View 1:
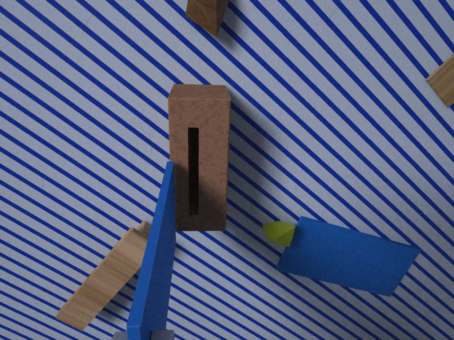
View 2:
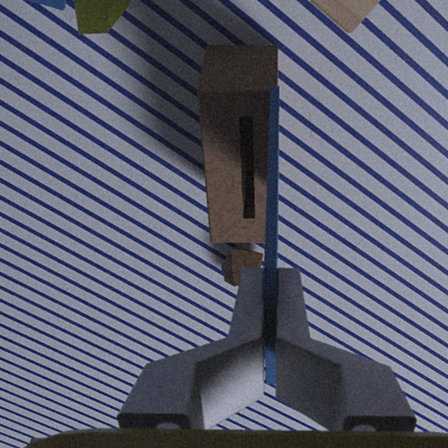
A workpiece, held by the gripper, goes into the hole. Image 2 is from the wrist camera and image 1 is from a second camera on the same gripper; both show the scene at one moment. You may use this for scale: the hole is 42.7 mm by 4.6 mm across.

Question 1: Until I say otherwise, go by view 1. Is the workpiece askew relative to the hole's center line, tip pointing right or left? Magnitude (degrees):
0 deg
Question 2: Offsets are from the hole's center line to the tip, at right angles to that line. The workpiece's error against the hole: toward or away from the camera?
Away
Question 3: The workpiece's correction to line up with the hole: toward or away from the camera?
Toward
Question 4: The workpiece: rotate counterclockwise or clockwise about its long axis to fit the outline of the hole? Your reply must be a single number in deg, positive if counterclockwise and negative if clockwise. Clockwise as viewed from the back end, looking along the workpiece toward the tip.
0
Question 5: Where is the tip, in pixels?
(171, 203)
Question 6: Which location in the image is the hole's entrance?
(193, 173)
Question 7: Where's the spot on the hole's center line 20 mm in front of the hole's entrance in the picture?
(192, 194)
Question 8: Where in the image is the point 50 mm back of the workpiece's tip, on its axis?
(159, 279)
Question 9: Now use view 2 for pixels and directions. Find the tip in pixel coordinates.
(274, 142)
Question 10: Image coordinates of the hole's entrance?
(247, 170)
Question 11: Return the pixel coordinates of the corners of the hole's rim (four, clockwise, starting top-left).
(238, 116), (252, 116), (255, 218), (243, 218)
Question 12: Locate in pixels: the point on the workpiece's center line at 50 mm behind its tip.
(272, 235)
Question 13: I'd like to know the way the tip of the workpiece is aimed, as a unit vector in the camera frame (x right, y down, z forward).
[0.01, -0.67, 0.74]
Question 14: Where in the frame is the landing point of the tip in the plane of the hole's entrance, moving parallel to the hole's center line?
(275, 138)
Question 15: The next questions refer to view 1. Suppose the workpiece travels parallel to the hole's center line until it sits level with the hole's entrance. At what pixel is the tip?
(172, 200)
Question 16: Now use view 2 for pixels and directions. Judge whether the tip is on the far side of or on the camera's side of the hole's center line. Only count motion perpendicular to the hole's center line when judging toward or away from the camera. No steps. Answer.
Camera's side
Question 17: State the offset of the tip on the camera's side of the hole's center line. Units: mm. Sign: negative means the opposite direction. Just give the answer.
+14.0
